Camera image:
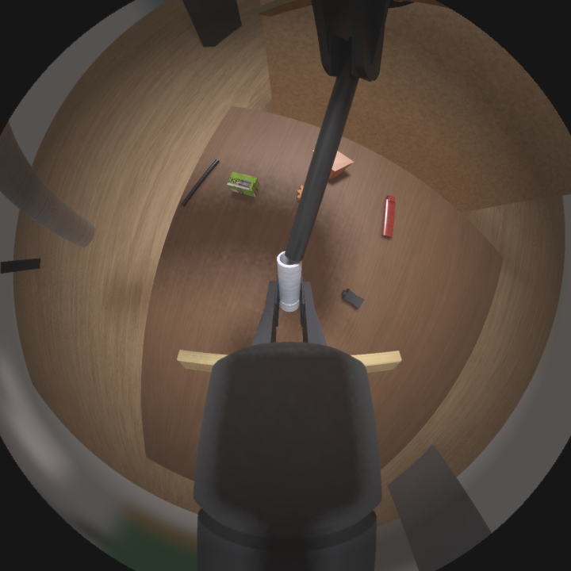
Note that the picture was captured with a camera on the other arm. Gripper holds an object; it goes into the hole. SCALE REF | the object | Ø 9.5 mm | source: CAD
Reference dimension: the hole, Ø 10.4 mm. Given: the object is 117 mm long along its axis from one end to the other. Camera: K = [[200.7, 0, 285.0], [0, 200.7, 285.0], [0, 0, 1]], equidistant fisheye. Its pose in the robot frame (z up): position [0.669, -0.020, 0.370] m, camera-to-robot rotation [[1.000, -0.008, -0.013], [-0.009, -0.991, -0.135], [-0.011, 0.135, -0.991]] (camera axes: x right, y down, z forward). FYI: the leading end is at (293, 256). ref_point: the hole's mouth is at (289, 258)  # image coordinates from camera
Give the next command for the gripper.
Tilt the object's tail end 15 degrees left and 16 degrees towards the camera, pivoting on its leading end. Shift the object 2.0 mm left and 1.1 mm away from the camera. Then push it straight in.
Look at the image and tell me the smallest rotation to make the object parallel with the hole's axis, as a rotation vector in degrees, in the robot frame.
[15, -10, 11]
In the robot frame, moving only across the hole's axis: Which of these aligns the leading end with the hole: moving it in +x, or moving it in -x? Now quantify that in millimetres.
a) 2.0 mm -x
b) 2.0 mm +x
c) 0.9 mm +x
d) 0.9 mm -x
a
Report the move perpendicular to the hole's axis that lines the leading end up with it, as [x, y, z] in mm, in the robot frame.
[-2.0, 0.8, -0.9]
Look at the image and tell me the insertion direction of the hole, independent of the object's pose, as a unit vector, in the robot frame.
[0.00, -0.74, -0.67]
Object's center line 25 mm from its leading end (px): (308, 208)
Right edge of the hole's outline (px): (299, 258)
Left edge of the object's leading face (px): (284, 254)
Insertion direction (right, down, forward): [0.01, 0.65, 0.76]
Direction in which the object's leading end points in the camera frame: [-0.24, 0.81, 0.54]
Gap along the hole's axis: 2.1 mm
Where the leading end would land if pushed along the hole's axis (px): (293, 259)
